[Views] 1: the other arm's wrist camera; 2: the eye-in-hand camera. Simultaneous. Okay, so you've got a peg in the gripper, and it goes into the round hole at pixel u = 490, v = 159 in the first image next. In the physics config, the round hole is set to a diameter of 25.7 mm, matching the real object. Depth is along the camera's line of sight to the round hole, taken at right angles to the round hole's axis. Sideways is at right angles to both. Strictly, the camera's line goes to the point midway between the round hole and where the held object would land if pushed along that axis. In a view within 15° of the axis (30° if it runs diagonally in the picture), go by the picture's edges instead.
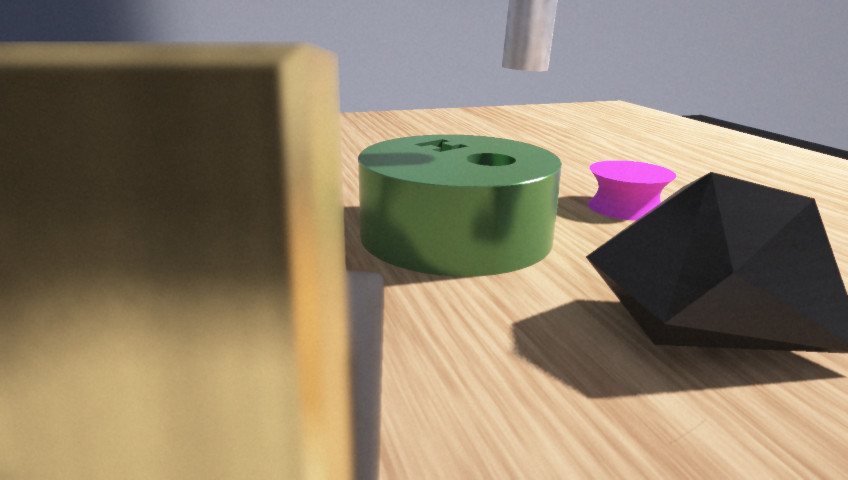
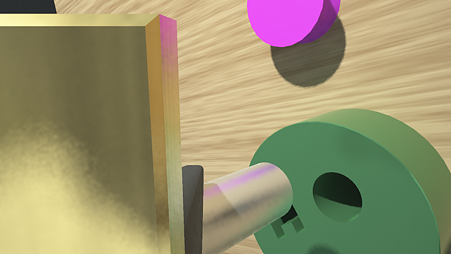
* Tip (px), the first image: (524, 68)
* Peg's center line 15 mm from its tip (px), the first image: (528, 36)
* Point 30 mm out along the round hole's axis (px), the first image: (494, 99)
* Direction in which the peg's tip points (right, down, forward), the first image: [-0.06, 0.92, 0.38]
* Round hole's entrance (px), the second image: (336, 197)
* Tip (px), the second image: (268, 190)
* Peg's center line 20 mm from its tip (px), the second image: (236, 205)
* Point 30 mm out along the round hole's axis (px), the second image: (305, 220)
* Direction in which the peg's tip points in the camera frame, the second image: [0.68, -0.14, 0.72]
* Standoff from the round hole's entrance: 44 mm
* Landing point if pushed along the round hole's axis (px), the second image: (320, 161)
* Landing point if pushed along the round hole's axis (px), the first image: (517, 154)
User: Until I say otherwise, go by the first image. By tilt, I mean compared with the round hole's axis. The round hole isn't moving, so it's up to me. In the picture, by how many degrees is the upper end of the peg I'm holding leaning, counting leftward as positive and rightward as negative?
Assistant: -3°
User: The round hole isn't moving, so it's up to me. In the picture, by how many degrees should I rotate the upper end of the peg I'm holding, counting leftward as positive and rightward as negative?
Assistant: 3°
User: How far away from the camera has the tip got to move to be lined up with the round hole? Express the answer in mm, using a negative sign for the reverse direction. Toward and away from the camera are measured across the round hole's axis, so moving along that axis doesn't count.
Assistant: -13
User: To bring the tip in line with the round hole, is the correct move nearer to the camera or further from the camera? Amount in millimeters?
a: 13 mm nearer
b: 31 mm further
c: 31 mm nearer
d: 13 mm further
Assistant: a
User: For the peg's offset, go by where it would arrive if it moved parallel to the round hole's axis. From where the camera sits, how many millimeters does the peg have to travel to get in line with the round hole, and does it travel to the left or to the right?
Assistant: 14 mm, to the left
